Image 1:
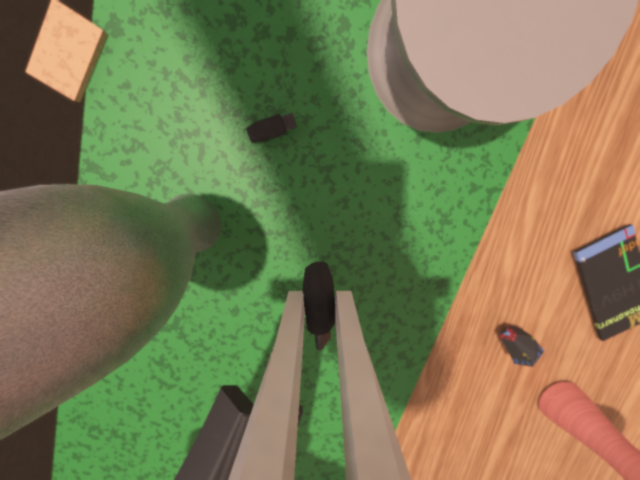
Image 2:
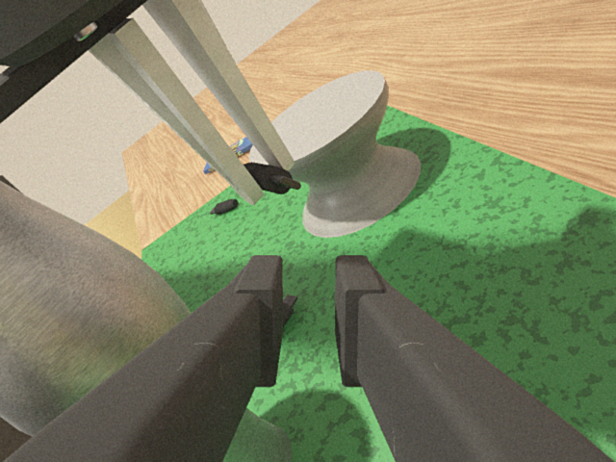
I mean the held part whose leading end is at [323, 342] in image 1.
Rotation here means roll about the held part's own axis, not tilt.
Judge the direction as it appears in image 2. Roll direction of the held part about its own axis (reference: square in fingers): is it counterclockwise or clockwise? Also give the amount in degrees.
28° counterclockwise
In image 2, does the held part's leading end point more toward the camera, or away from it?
Toward
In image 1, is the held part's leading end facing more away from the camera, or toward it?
Away
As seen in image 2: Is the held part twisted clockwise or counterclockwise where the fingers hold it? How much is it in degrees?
28° counterclockwise
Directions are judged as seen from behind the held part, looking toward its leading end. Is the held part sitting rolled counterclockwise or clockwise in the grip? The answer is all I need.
Clockwise
